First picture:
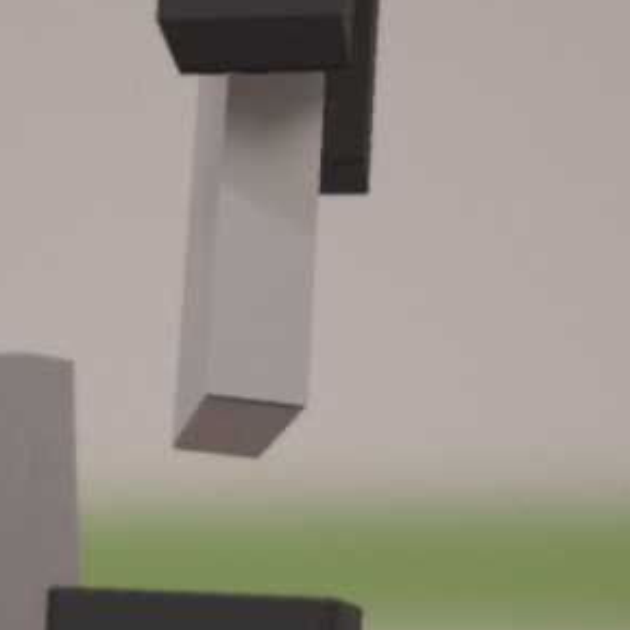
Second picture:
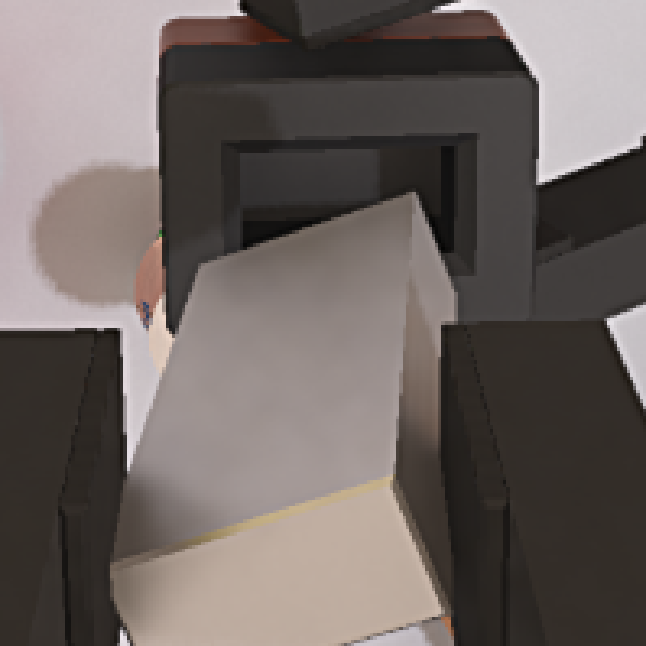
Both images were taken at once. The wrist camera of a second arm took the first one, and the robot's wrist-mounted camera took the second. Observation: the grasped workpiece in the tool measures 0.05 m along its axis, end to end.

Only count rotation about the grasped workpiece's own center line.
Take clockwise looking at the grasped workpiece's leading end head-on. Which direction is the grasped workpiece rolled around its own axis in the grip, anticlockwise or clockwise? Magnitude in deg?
clockwise, 21°
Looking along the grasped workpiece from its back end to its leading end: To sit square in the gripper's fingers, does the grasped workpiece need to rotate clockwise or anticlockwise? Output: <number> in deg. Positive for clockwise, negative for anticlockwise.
21
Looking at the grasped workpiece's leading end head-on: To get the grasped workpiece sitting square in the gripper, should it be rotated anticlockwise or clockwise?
anticlockwise
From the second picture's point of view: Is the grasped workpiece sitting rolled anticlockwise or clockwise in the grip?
anticlockwise
